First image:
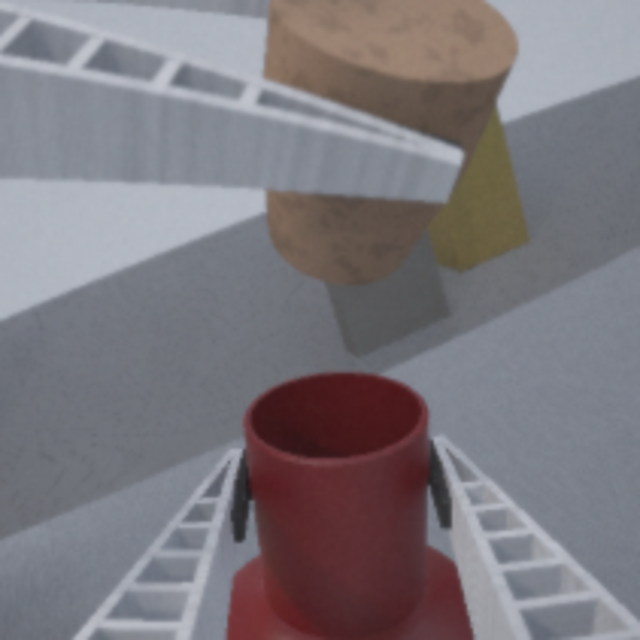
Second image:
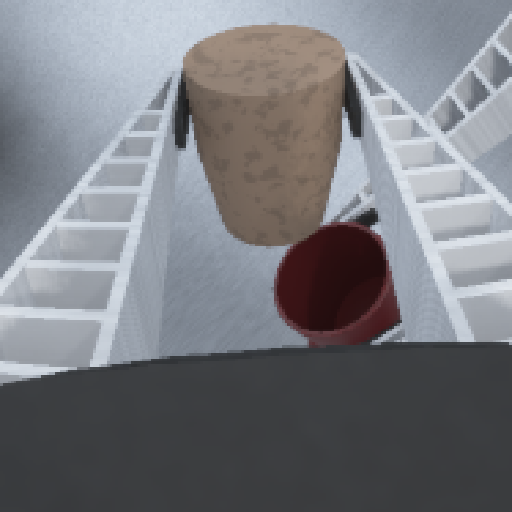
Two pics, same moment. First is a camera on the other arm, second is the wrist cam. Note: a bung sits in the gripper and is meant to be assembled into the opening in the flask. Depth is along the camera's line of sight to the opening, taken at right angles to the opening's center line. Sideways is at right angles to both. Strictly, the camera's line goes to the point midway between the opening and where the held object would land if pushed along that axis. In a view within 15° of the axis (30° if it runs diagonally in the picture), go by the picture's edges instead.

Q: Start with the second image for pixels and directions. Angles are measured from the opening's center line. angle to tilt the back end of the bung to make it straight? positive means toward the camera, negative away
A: +2°
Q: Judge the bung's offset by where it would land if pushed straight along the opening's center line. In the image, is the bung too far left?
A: No
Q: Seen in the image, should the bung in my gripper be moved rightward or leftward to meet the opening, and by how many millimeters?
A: Leftward, 2.1 mm
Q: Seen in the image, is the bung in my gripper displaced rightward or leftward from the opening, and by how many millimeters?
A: Rightward, 2.1 mm
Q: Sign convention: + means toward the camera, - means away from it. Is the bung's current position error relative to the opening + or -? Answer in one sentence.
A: The error is -.
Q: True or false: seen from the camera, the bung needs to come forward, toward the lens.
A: True
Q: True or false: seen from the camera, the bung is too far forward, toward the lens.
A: False
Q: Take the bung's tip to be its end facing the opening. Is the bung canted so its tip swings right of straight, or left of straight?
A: Left
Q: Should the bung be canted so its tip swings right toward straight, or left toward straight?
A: Right
